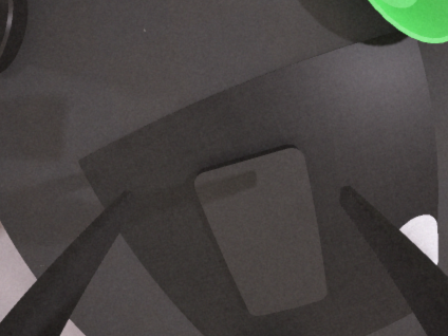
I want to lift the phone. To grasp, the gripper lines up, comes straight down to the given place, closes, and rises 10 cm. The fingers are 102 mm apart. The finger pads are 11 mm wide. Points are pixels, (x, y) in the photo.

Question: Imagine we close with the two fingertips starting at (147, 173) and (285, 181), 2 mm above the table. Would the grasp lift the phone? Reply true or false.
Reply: false
